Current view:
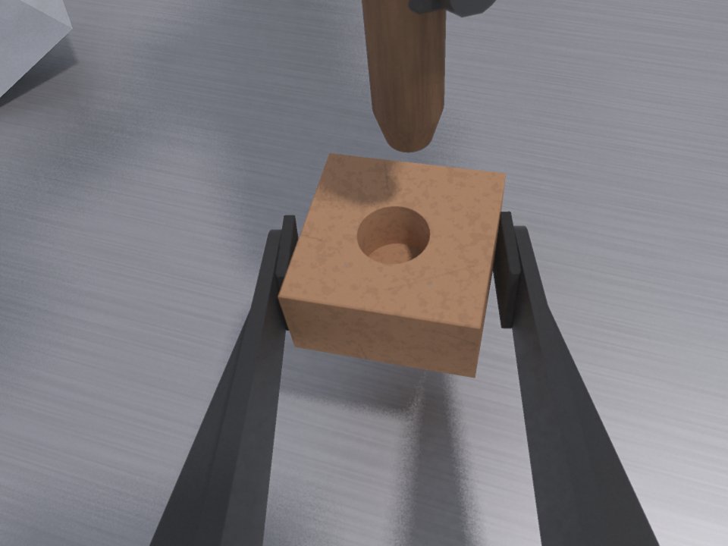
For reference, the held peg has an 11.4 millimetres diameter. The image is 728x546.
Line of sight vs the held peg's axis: 43.4°
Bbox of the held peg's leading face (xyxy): [385, 117, 433, 152]
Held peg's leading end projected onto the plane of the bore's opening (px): (412, 206)
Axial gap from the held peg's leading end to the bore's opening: 0.018 m
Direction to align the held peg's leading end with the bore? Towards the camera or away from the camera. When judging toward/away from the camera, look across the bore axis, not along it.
Towards
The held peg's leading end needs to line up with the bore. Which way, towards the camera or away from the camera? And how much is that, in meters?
Towards, 0.006 m
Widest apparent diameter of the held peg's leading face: 48 px
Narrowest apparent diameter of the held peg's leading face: 35 px
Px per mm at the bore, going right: 5.5
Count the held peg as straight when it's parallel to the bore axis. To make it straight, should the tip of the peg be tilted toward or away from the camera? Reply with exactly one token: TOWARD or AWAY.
TOWARD
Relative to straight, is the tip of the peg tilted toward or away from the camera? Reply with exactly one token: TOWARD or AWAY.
AWAY
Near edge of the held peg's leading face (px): (410, 152)
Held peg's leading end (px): (409, 134)
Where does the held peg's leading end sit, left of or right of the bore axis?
Right
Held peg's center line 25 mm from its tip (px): (404, 6)
